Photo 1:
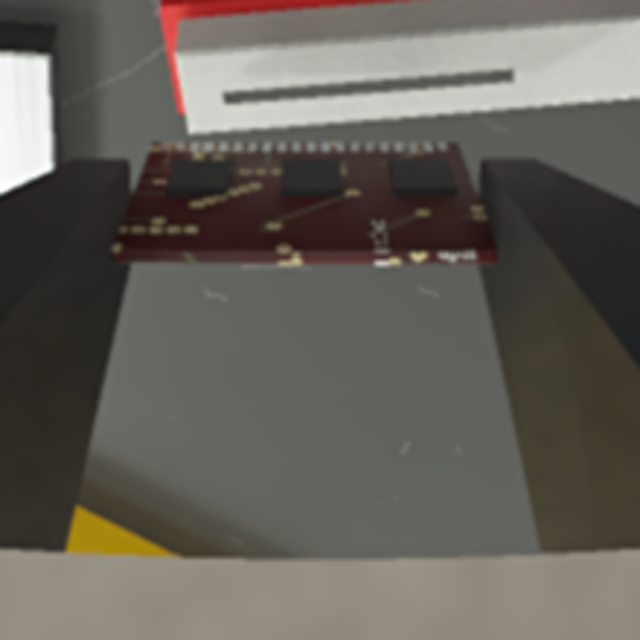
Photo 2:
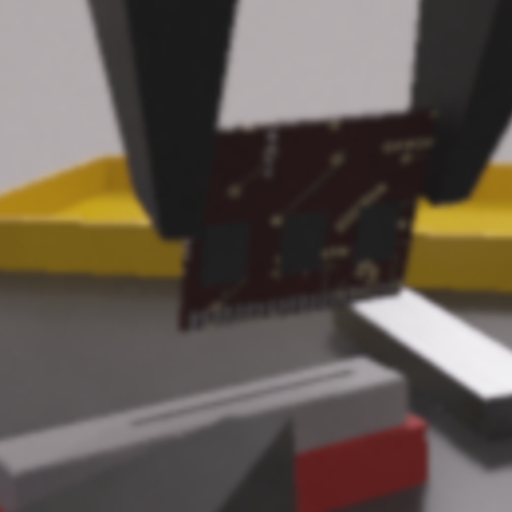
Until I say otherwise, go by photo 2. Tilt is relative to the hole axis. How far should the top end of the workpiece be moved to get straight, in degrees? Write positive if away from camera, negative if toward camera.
+20°
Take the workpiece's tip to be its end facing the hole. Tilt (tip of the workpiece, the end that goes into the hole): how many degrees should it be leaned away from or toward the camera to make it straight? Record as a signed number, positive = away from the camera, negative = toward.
-20°
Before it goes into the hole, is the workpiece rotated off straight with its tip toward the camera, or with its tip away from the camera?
It's rotated with its tip away from the camera.
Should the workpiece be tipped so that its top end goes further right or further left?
left
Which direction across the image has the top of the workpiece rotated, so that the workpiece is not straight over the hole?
Right
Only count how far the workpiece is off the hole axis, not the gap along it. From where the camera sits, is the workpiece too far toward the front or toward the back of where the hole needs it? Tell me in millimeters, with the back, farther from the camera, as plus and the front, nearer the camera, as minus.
+3.5 mm
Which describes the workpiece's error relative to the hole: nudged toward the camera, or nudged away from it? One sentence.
It's nudged away from the camera.
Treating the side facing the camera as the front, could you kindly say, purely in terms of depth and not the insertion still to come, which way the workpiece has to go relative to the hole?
Toward the front
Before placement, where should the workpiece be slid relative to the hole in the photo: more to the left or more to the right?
It should be slid more to the left.
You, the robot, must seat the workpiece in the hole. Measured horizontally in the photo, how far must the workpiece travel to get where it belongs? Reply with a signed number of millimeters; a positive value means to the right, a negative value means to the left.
-9.0 mm
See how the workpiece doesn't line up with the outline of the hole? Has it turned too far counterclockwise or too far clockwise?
clockwise
